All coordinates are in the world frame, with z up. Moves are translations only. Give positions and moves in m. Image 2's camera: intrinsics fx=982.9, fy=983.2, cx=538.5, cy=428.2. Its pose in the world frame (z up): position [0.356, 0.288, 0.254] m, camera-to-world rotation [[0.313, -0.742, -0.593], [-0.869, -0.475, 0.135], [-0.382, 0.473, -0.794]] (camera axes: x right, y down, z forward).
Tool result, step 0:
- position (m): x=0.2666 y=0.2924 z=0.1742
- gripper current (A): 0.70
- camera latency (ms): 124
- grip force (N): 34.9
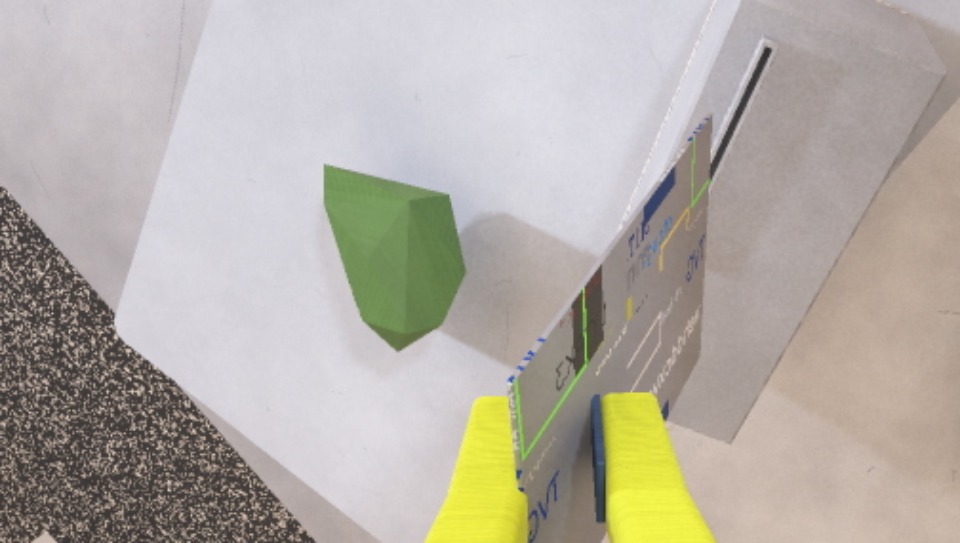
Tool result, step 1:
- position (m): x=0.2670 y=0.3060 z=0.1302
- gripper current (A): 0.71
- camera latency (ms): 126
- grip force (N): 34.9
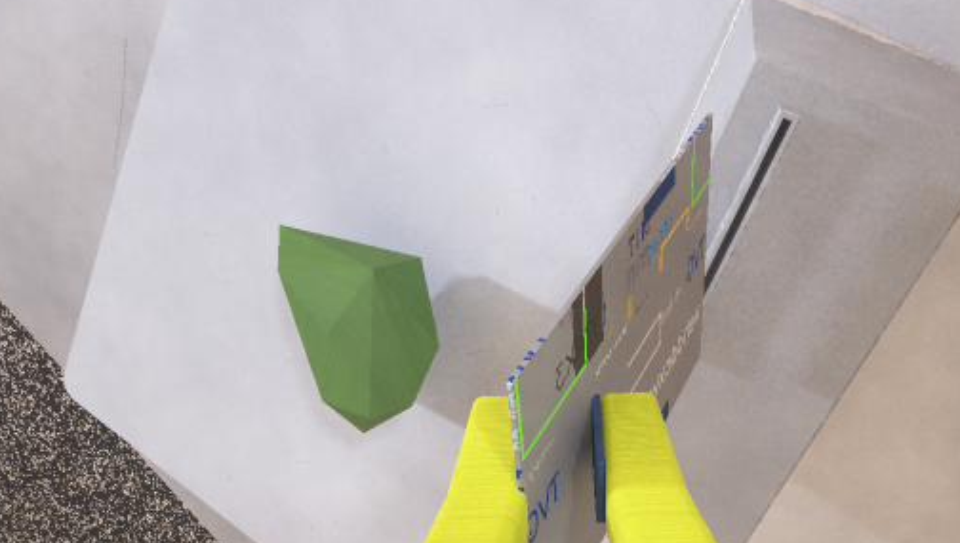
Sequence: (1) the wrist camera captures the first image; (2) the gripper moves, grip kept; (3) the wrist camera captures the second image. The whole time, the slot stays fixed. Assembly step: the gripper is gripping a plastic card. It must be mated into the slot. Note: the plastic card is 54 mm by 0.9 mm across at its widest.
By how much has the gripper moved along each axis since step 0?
x=0.0004 y=0.0136 z=-0.0440
